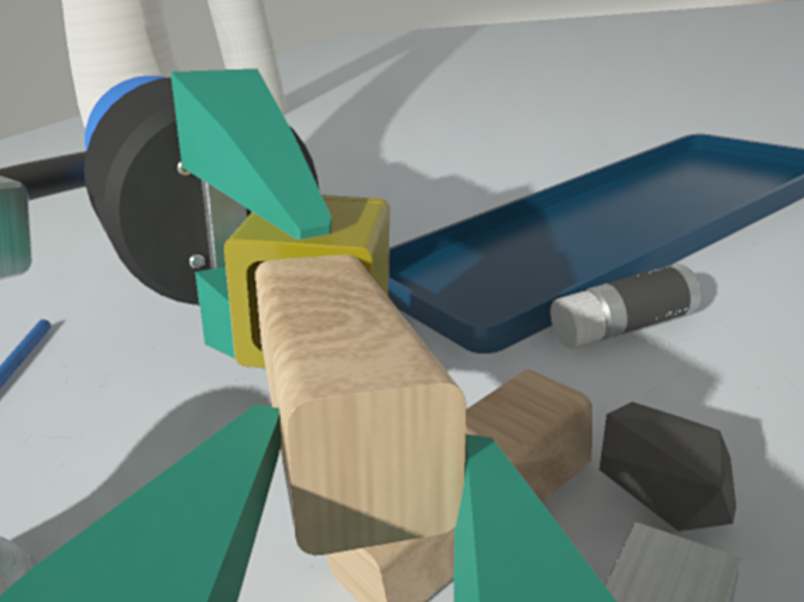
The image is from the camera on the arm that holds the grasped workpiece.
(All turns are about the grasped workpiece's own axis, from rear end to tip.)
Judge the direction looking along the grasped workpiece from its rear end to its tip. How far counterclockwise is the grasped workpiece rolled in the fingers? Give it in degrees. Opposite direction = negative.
9
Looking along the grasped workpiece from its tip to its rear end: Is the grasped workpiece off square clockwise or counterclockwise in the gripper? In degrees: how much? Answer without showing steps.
Clockwise, 9°
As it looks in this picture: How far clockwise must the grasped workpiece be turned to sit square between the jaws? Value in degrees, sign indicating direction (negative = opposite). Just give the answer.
9
